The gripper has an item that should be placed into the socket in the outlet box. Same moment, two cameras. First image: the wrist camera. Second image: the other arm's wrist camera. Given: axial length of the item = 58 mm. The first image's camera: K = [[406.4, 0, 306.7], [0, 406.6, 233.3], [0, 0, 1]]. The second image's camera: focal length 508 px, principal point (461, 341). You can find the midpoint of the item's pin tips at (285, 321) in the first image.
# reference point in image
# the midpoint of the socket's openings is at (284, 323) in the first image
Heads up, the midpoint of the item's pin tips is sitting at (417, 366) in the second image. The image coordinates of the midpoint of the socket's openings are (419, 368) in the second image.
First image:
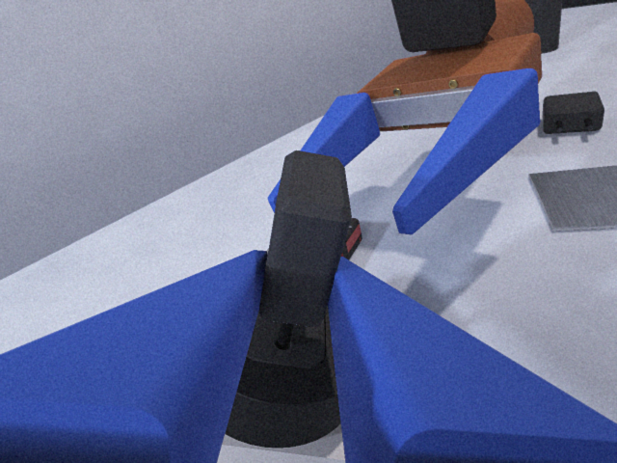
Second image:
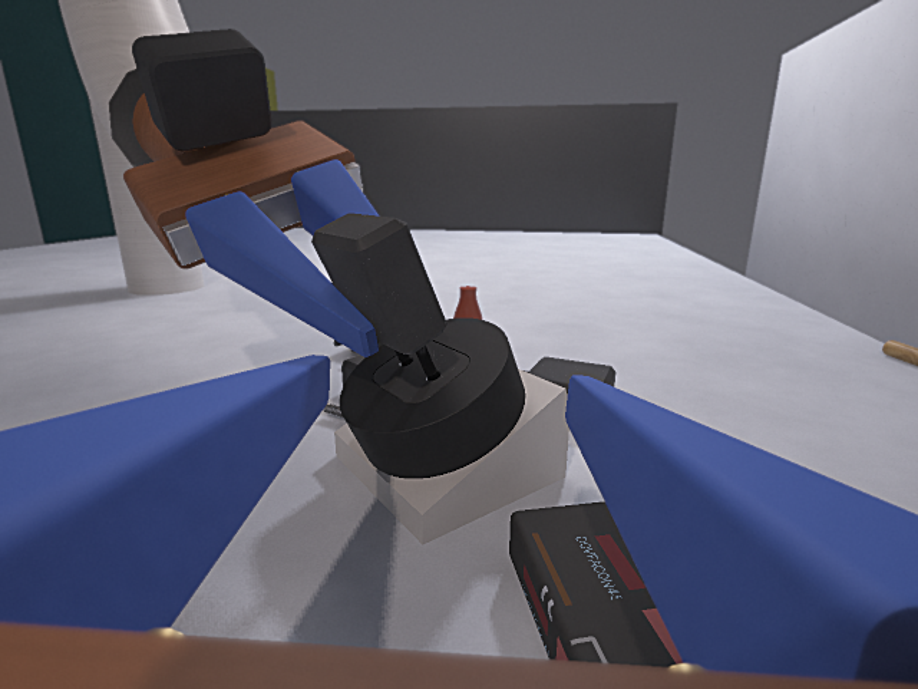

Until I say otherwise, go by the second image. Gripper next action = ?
It's lined up and straight, so guide it straight in.
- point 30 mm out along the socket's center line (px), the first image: (299, 256)
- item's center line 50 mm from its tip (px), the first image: (311, 199)
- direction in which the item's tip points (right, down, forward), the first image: [-0.18, 0.83, 0.52]
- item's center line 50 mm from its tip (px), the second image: (362, 247)
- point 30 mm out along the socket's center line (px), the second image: (388, 301)
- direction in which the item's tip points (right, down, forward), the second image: [0.32, 0.81, 0.50]
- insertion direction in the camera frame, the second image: [0.32, 0.81, 0.50]
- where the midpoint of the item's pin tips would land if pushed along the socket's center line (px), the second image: (419, 368)
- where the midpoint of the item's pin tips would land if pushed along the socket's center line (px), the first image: (285, 323)
